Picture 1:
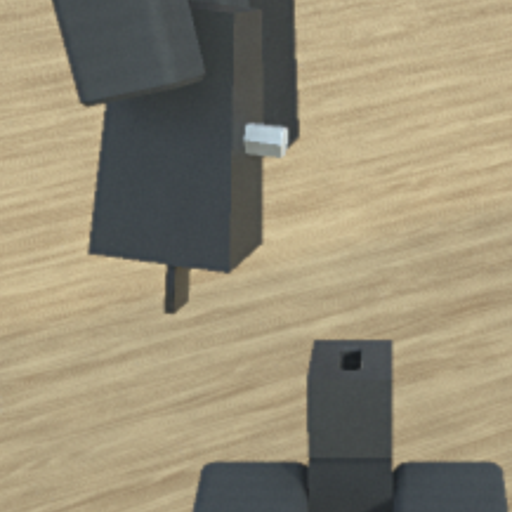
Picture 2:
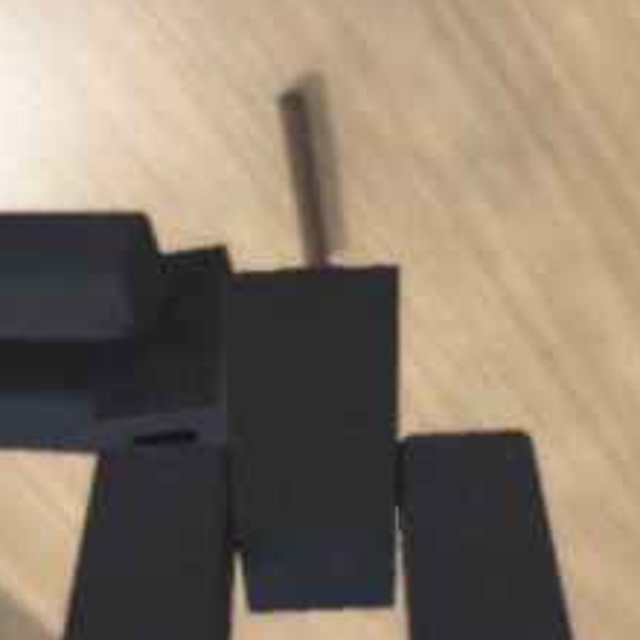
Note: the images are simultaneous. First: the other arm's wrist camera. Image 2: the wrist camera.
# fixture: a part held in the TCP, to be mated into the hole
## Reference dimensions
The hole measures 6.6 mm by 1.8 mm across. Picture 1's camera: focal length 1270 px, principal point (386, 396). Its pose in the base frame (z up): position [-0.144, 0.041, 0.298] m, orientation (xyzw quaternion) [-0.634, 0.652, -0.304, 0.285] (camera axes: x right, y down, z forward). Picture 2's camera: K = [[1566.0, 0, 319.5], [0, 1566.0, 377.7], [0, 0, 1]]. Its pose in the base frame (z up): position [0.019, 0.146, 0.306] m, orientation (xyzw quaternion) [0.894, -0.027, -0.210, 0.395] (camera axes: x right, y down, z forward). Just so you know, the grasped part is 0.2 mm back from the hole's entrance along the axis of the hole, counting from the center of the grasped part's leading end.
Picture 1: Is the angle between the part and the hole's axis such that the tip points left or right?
left

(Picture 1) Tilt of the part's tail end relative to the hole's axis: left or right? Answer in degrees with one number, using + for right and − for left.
6

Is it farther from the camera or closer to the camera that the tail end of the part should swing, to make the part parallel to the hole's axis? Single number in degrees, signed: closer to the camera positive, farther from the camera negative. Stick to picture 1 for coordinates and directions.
-1

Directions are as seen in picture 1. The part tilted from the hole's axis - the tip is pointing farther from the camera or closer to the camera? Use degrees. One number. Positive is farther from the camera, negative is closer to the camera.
1

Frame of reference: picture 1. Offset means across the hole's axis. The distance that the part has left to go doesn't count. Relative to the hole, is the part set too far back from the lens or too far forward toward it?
Too far back from the lens, 20 mm.

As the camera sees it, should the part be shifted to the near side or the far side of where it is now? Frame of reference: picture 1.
the near side

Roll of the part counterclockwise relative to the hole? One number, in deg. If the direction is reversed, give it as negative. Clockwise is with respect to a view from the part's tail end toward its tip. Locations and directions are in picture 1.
-8

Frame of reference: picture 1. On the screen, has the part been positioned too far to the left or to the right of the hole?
It has been positioned too far to the left.

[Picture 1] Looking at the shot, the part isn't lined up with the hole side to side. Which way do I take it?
Right
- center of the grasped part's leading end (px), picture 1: (176, 307)
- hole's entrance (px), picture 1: (351, 358)
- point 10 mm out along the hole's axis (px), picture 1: (350, 251)
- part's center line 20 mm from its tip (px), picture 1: (186, 114)
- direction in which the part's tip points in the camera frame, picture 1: [-0.11, 0.94, 0.33]
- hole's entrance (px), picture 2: (165, 440)
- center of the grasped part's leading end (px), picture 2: (311, 270)
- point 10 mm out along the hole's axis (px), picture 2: (160, 520)
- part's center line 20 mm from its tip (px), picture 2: (315, 457)
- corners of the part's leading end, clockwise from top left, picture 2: (277, 267), (344, 264), (345, 273), (277, 276)
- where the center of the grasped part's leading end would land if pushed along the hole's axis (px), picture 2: (311, 268)
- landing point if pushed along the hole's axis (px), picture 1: (176, 309)
